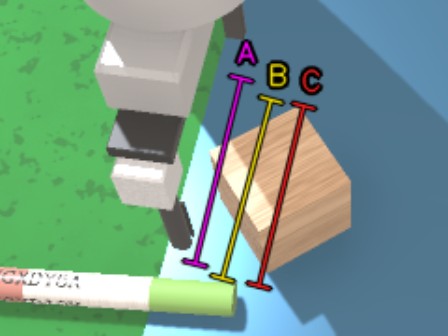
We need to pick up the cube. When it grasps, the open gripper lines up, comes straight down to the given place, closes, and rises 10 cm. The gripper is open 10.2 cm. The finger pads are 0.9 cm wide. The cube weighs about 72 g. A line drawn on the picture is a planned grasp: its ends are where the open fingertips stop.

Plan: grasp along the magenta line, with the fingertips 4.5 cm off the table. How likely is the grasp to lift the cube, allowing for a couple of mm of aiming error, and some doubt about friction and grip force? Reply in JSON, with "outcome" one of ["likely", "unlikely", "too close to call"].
{"outcome": "unlikely"}
